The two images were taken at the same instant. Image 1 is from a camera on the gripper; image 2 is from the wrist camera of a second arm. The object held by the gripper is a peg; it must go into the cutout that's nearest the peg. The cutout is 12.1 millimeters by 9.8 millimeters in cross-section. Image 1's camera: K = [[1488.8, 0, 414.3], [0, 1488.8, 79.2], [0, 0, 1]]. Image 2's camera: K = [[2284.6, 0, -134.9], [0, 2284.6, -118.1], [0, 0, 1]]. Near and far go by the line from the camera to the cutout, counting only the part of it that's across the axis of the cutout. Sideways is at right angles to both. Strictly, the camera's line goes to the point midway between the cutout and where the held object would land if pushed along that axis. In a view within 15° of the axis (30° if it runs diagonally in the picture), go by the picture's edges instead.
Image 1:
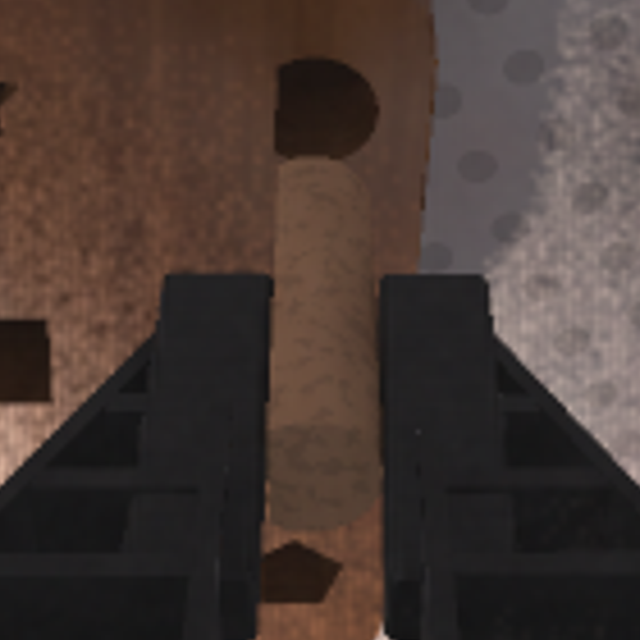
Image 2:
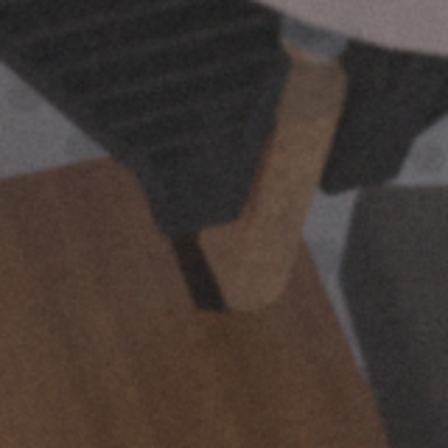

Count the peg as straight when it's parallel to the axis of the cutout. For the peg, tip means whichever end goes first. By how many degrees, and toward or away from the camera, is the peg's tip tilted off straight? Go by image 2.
2 degrees, toward the camera.
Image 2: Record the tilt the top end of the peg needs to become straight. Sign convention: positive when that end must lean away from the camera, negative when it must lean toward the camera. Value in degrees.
-2°
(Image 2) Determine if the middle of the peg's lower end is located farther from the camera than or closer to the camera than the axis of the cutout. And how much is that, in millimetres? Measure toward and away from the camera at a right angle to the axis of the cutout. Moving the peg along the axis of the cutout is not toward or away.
4.0 mm closer
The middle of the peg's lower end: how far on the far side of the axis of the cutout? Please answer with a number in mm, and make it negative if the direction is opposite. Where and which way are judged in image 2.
-4.0
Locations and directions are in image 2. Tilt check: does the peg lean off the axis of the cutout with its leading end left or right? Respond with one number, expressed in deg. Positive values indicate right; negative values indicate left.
1
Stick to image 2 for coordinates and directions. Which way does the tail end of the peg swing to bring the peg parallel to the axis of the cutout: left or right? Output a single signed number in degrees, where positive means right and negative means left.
1
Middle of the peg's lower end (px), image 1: [312, 205]
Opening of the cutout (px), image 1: [315, 111]
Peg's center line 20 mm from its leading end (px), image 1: [311, 345]
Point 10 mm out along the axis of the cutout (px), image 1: [313, 172]
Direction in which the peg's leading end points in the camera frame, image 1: [-0.06, -0.49, 0.87]
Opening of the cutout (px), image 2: [212, 263]
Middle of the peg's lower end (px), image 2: [239, 266]
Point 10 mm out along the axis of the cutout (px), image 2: [225, 218]
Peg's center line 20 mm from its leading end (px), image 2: [267, 163]
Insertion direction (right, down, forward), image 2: [-0.02, 0.61, 0.79]
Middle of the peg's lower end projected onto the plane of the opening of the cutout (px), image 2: [228, 302]
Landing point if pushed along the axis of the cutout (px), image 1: [313, 154]
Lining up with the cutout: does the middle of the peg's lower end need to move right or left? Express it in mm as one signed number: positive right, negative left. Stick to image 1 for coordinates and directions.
0.1
